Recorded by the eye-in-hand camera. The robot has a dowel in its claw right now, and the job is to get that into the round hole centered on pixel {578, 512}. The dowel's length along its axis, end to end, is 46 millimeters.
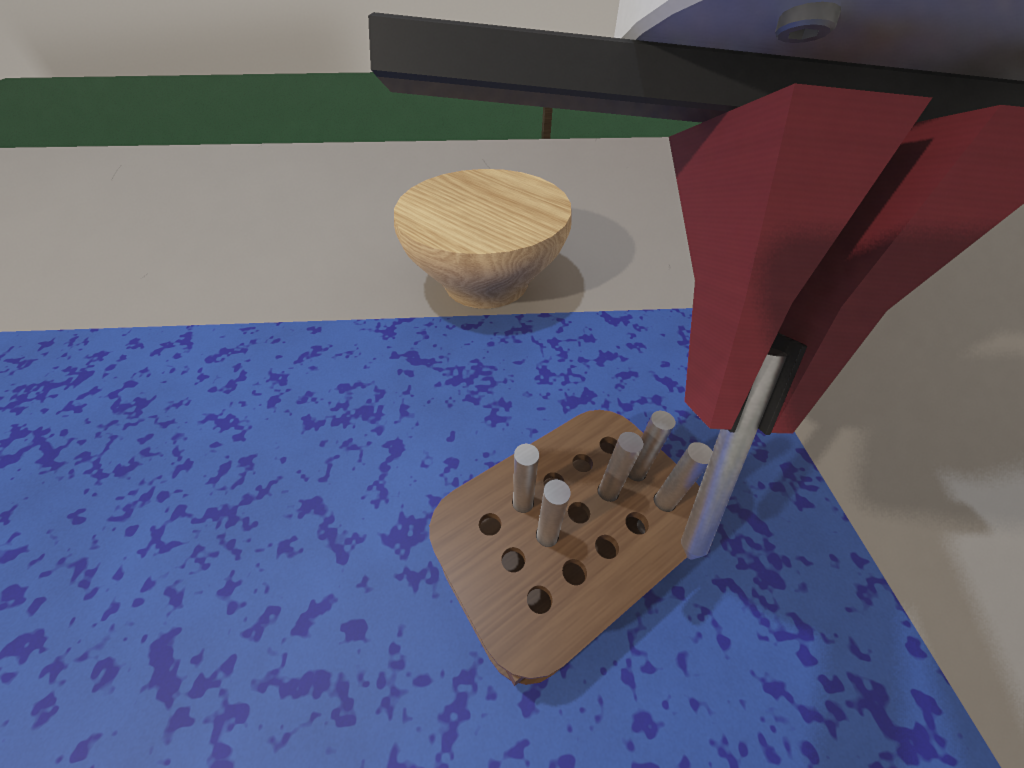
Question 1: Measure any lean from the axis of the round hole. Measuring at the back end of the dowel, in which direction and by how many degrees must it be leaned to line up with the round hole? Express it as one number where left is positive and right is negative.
+5°
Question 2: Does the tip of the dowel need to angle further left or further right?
Further right
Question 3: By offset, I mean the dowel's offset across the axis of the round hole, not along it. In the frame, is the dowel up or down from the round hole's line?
It's down from the line in the frame.
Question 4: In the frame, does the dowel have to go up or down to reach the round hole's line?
It has to go up in the frame.
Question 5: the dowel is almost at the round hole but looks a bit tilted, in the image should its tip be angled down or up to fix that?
its tip should be angled up.
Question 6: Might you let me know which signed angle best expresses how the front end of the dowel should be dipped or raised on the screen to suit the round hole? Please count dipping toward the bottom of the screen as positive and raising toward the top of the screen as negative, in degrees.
-26°
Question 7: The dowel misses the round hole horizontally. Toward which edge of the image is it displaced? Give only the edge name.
right
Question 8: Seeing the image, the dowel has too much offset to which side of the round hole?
The right
